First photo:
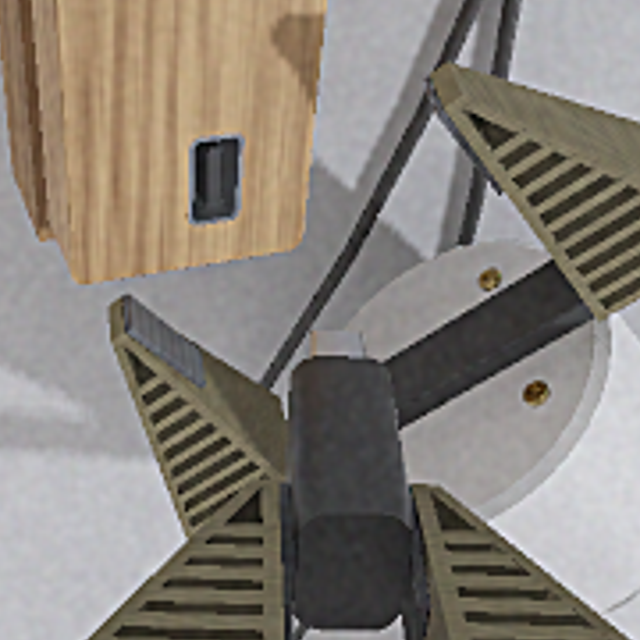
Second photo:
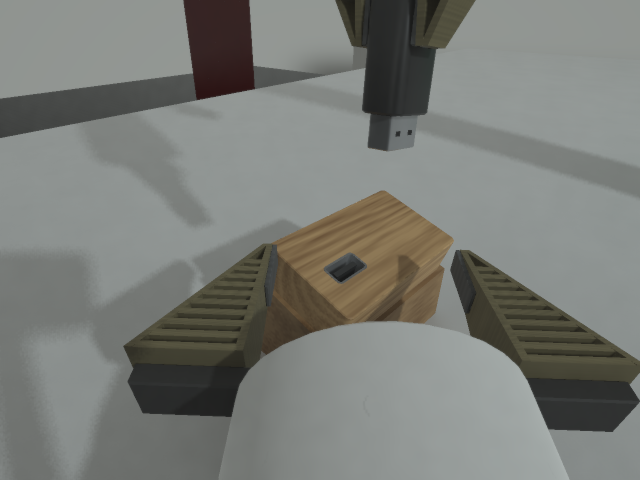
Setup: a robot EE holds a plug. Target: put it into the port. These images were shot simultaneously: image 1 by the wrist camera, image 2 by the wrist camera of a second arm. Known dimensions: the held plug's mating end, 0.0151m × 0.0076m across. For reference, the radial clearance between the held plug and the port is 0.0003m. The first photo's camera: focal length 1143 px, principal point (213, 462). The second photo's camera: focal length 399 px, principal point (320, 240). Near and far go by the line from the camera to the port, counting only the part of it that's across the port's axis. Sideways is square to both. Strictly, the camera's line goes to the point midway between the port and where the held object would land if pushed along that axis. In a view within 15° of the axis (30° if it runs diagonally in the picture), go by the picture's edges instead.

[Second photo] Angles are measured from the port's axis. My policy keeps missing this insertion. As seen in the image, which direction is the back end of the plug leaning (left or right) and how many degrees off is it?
Left, 15 degrees

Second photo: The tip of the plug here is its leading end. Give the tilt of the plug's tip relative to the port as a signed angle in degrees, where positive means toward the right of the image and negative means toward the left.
+15°

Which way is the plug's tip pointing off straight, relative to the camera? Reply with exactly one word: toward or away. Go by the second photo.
toward

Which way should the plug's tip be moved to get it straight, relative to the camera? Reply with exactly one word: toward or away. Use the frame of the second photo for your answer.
away

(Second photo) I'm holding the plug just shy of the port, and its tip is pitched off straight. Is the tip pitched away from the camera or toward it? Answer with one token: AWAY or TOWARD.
TOWARD
